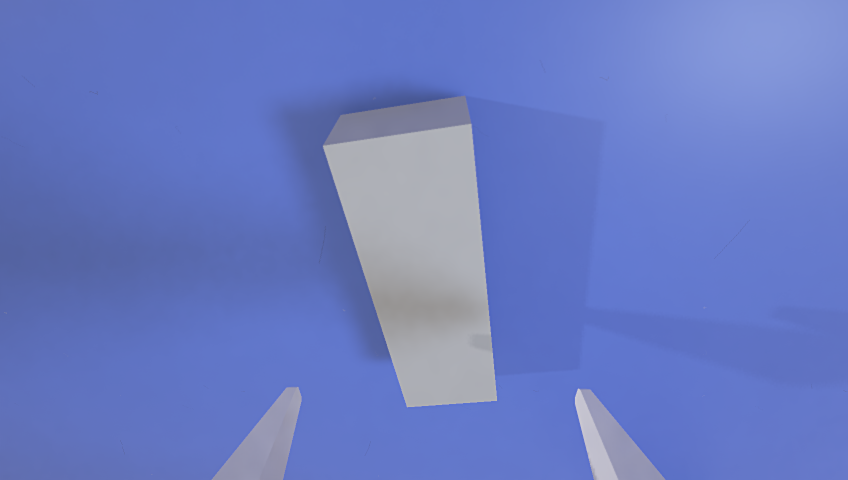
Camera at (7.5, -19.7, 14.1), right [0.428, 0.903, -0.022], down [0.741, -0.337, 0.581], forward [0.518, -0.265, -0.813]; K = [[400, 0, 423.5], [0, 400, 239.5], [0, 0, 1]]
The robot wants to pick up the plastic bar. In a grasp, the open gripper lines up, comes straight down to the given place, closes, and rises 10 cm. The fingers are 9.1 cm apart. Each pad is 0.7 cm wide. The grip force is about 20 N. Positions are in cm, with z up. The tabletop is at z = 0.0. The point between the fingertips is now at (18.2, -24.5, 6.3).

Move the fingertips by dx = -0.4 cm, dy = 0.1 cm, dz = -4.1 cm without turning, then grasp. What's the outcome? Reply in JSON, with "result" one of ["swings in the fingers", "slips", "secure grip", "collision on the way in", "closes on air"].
{"result": "secure grip"}

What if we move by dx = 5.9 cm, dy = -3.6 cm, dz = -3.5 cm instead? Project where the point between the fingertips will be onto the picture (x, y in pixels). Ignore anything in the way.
(418, 411)

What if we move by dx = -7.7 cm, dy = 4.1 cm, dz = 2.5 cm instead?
(474, 197)

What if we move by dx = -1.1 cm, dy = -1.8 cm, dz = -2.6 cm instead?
(381, 327)

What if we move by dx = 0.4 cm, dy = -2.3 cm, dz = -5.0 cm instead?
(393, 311)

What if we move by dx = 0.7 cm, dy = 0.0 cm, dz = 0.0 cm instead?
(445, 404)

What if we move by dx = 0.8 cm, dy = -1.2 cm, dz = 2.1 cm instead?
(411, 475)
